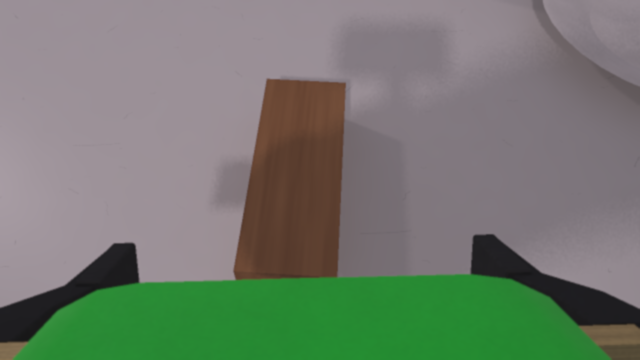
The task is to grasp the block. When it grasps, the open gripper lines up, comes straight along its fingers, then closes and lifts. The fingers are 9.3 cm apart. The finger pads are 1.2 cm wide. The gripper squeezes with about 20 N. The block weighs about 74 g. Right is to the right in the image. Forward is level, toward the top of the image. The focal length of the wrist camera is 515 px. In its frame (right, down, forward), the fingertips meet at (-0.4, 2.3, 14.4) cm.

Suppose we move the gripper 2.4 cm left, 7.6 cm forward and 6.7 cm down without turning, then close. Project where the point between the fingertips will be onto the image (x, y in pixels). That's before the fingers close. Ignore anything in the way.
(258, 183)

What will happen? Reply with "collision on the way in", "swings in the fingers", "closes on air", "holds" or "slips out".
holds

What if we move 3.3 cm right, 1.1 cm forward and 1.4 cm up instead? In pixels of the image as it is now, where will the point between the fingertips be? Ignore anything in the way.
(426, 203)

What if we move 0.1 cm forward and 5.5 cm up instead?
(303, 127)
